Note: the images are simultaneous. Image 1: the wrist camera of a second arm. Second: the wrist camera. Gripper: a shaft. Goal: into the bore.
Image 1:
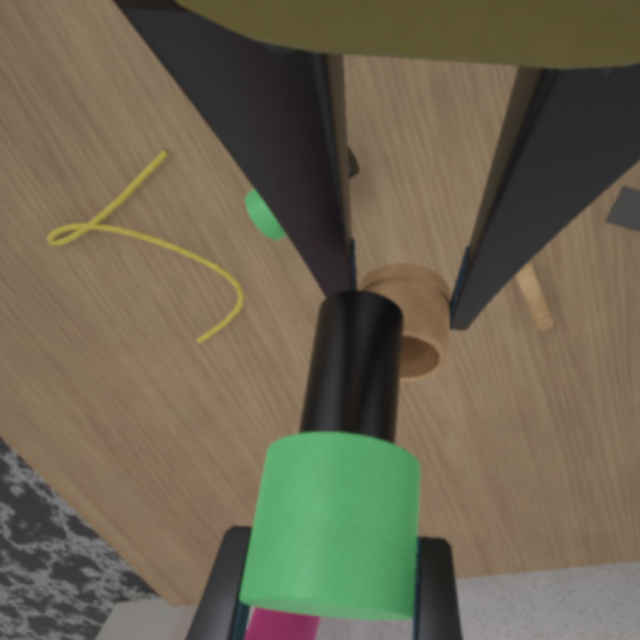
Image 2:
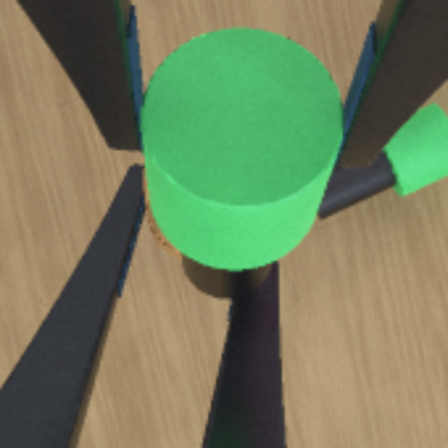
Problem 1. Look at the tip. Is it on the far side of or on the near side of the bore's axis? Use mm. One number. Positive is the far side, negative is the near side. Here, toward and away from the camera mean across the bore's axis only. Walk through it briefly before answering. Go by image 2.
Image 2: tip at (226, 255), bore at (199, 178)
Image 1: tip at (361, 317), bore at (399, 357)
Let g be the gap along the axis, d the offset away from image 2's camera, and s the offset to the right in image 2
s ≈ 7.7 mm
In image 2 it looks -18.0 mm out along the axis: 0.41 g + 0.91 d - 0.04 s = -18.0
In image 1 it looks -9.5 mm out along the axis: 0.85 g + 0.52 d + 0.07 s = -9.5
Solving: g = 0.1 mm, d = -19.5 mm
Answer: -19.5

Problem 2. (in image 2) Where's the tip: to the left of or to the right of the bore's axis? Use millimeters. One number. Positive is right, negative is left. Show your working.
Tip at (226, 255), bore at (199, 178)
Gap along the axis ≈ 0.2 mm
Pushed straight in, it lands at (226, 256)
Its miss has a component of 31.8 px right
Scale that way ≈ 4.15 px/mm
Offset = 31.8 / 4.15 = 7.7 mm
Answer: 7.7
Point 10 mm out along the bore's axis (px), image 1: (396, 389)
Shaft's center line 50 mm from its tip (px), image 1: (338, 513)
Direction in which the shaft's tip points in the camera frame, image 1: [0.09, -0.89, 0.44]
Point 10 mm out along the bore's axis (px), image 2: (199, 161)
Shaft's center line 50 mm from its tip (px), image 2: (236, 164)
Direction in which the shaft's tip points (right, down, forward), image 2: [0.01, 0.30, 0.95]
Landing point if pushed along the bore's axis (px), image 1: (361, 317)
